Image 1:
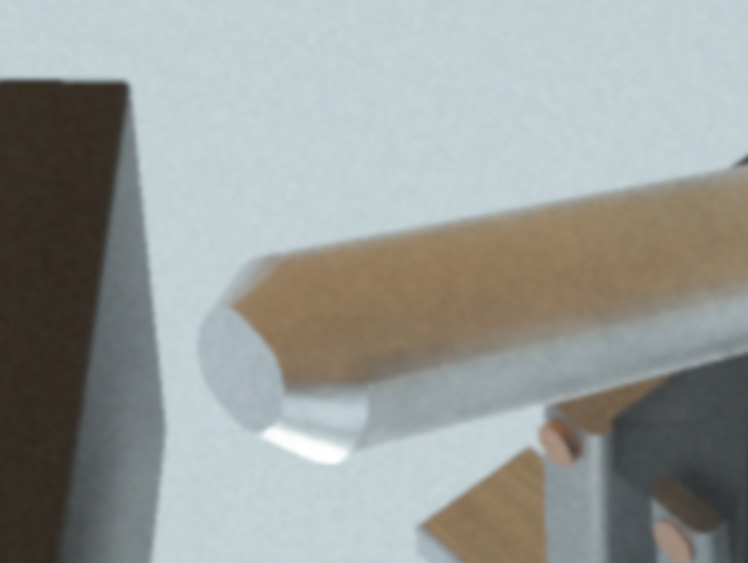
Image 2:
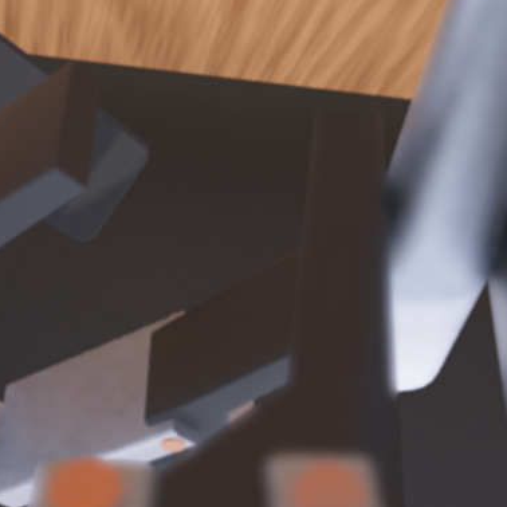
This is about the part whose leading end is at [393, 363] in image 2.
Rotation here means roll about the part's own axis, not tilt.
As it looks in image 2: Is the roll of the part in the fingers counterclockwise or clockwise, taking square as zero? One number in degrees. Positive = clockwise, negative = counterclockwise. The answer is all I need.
-6
